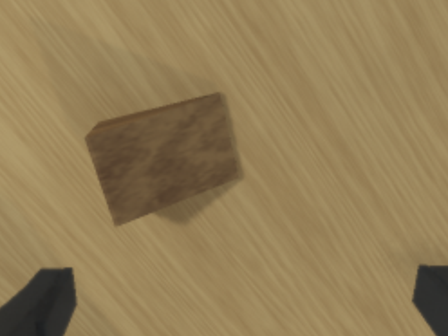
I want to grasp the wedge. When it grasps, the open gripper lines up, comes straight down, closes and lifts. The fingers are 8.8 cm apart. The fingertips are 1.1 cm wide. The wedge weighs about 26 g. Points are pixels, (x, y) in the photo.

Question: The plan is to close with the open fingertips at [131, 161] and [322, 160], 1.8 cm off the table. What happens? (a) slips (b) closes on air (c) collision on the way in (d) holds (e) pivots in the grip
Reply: c
